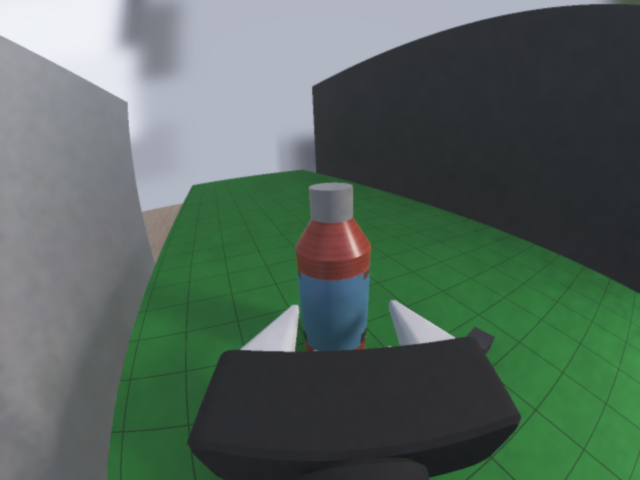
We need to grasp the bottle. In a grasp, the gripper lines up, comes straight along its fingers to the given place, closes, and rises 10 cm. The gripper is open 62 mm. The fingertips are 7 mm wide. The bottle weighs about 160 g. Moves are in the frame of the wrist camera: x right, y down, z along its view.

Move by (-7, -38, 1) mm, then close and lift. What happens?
It's held firmly, and lifts cleanly.
